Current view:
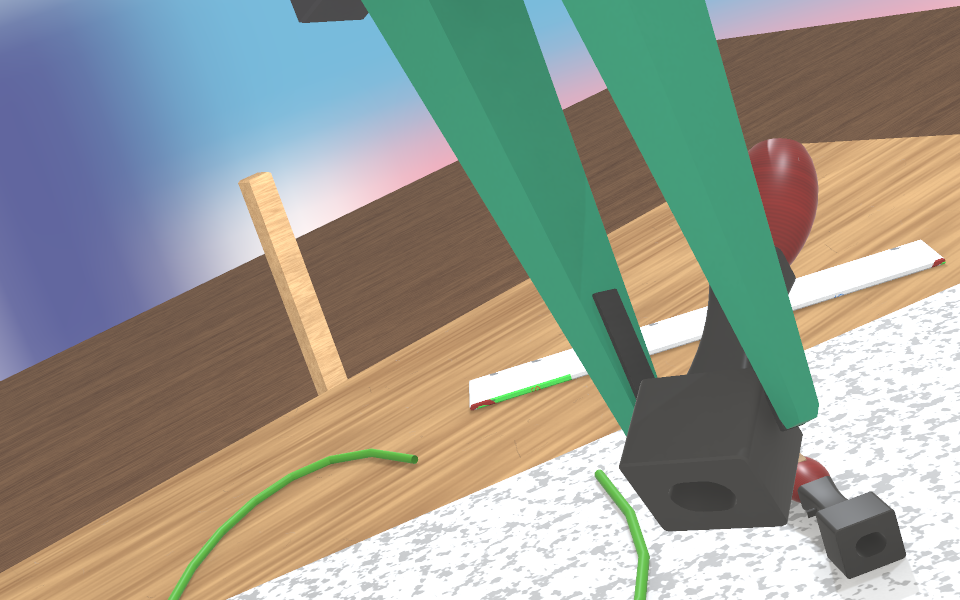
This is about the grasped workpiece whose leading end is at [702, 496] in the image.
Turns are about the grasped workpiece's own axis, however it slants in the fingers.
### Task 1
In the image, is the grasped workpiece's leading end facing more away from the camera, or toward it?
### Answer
toward

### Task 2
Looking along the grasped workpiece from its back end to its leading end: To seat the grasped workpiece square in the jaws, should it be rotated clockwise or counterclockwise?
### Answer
clockwise

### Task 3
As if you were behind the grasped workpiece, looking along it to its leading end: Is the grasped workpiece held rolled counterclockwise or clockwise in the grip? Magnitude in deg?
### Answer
counterclockwise, 27.6°
